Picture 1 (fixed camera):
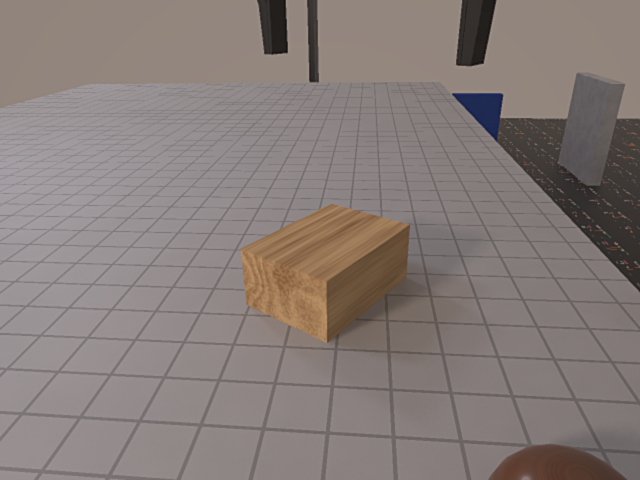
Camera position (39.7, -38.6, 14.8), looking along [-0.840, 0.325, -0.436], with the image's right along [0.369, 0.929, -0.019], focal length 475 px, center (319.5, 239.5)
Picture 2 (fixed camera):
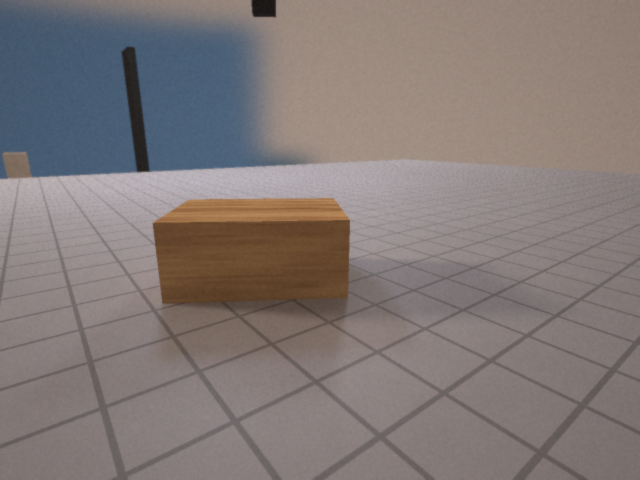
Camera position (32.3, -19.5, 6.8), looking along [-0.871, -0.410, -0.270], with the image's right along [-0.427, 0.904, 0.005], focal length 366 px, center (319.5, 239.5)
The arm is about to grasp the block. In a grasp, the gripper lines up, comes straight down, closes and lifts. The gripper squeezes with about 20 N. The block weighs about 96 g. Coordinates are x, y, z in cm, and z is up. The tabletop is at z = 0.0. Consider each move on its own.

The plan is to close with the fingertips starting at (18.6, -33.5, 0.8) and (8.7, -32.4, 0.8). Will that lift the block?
No.

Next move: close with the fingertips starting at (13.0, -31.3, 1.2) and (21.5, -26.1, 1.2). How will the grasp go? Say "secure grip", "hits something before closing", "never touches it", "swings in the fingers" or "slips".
secure grip

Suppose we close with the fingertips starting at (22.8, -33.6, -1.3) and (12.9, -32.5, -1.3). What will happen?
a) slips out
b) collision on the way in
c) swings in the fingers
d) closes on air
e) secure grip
b

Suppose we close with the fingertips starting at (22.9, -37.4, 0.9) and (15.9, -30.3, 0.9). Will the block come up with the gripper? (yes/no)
no

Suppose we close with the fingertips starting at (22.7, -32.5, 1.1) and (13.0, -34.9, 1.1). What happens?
A finger catches its edge, and pushes it aside.

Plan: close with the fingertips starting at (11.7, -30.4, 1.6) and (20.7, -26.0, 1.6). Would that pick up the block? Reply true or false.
true

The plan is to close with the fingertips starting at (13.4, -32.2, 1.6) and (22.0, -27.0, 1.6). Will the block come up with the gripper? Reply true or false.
true

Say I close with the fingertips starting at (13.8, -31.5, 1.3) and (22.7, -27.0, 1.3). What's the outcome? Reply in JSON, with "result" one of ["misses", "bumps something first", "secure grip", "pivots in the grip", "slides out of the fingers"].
{"result": "secure grip"}

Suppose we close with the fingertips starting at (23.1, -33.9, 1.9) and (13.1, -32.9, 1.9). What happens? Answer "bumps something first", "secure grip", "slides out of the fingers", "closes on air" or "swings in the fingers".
slides out of the fingers

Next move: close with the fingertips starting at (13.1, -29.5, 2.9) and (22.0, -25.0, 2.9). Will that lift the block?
Yes

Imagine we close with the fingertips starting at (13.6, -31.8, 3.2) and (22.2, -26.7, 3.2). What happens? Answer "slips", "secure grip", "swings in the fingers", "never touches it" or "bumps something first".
secure grip
